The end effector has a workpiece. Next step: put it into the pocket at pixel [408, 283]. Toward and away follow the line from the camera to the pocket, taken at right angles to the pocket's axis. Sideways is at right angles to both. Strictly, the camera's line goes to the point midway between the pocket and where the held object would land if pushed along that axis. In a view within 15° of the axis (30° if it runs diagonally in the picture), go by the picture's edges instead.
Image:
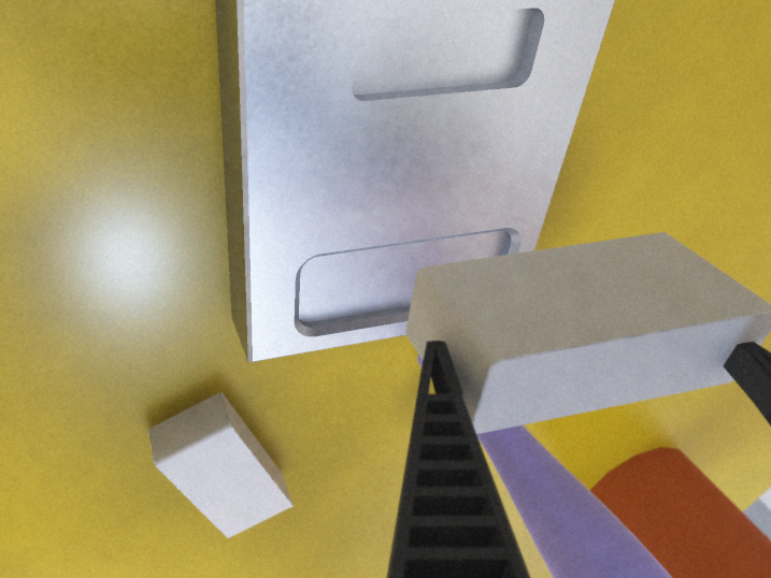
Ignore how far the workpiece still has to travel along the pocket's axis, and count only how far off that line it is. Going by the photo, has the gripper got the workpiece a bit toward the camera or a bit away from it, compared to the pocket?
A bit toward the camera, 13.4 mm.
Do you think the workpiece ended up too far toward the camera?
Yes
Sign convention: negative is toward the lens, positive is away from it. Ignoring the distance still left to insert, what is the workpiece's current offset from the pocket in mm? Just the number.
-13.4
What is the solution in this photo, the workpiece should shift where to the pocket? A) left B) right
A
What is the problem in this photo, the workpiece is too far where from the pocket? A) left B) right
B
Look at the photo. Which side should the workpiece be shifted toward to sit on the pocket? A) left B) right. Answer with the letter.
A
